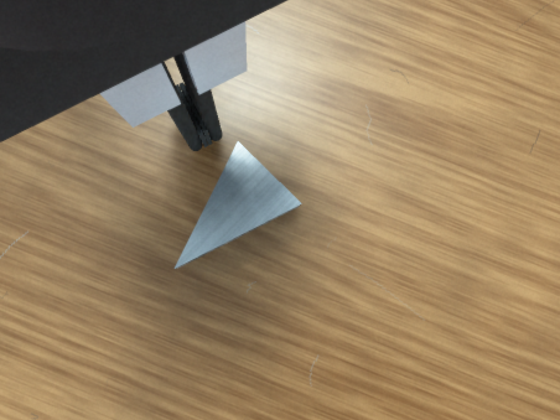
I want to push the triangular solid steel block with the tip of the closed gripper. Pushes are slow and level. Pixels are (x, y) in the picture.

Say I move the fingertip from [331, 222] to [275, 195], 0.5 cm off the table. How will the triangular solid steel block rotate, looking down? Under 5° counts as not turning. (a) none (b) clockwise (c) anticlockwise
c
